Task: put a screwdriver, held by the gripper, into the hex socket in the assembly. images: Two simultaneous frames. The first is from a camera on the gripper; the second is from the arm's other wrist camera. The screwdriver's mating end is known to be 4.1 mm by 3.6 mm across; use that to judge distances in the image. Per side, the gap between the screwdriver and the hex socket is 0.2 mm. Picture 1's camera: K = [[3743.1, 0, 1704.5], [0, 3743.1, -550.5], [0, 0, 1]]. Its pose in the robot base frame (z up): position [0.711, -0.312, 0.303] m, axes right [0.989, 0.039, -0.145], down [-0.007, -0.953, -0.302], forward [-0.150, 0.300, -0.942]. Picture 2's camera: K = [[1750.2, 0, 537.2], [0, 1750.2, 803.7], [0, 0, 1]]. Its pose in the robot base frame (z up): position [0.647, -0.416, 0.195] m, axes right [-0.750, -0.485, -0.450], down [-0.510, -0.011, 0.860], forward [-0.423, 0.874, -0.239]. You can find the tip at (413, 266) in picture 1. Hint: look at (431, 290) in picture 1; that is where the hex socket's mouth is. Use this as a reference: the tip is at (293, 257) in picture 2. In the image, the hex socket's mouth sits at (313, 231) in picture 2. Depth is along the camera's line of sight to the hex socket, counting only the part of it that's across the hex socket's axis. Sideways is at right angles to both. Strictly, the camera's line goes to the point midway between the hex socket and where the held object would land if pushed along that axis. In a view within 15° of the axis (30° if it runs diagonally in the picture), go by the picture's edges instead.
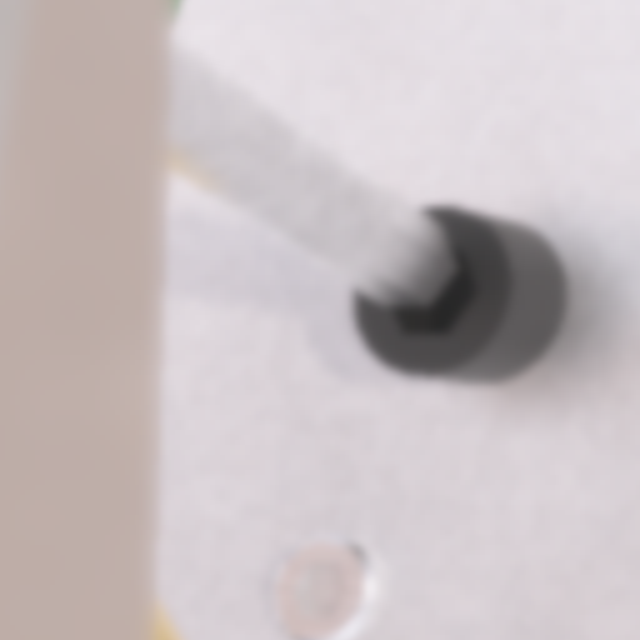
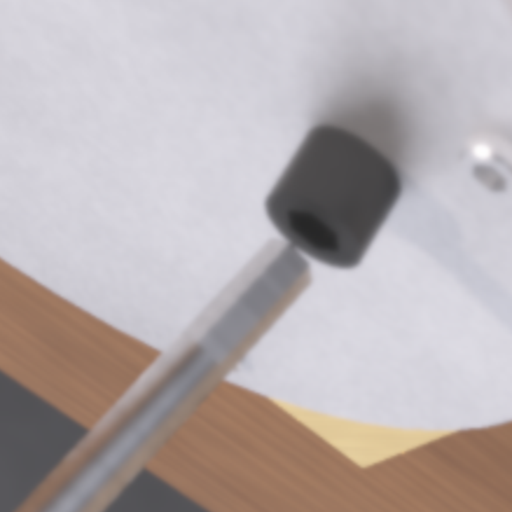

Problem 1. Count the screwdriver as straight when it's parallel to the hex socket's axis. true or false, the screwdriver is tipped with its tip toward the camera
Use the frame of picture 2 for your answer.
true

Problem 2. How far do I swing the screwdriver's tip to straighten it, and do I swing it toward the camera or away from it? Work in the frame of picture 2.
5°, away from the camera

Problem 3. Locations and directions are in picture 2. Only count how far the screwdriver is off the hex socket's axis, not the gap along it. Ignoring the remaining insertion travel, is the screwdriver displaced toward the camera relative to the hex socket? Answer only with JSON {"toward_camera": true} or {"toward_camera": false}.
{"toward_camera": false}

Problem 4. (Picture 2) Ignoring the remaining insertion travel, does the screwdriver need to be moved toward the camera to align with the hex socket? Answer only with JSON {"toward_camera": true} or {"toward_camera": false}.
{"toward_camera": true}

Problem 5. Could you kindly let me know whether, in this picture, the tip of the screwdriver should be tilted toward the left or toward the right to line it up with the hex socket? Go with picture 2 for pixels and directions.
The tip should be tilted toward the left.

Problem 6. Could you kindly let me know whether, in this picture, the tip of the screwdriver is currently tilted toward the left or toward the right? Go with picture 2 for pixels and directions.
The tip is tilted toward the right.
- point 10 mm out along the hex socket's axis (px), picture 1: (324, 269)
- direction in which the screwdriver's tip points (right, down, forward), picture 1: [-0.02, 0.40, 0.92]
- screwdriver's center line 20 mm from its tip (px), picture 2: (105, 461)
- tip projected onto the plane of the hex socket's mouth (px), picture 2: (308, 234)
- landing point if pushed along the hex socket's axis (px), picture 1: (435, 270)

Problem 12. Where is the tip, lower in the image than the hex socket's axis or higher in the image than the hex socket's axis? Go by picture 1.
higher
